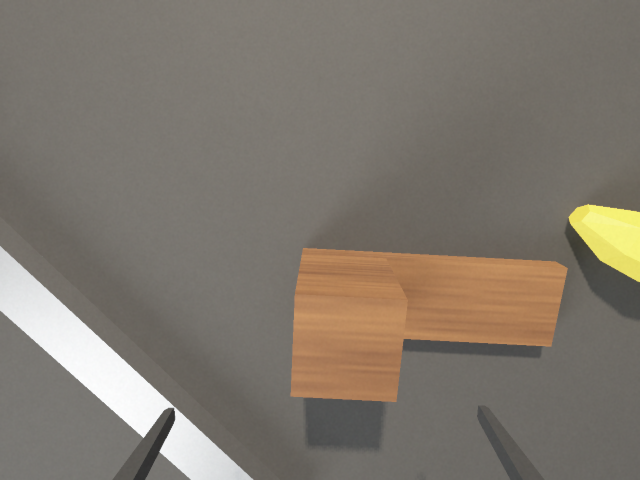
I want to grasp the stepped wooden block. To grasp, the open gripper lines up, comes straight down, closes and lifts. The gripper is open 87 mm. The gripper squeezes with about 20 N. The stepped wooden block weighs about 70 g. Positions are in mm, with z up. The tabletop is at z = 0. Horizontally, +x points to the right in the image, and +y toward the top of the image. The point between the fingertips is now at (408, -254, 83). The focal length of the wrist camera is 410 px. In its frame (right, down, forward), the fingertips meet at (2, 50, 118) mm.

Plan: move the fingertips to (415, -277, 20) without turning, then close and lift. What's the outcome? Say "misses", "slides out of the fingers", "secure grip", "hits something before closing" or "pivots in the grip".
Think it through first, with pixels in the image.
Open fingertips: (244, 366) and (438, 364)
Their height above the table: 20 mm
Way in: clear.
Between the pads: nothing. They close 6 mm to the side of it.
Answer: misses
